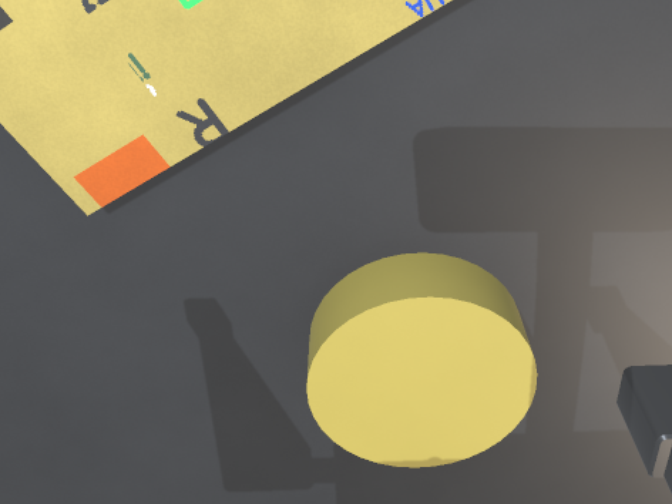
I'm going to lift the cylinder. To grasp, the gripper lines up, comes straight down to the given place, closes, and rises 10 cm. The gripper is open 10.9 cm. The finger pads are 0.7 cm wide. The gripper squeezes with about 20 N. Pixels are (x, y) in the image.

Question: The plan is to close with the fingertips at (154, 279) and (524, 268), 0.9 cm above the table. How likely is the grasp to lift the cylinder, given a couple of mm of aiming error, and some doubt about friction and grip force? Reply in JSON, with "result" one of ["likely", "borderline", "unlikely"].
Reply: {"result": "unlikely"}
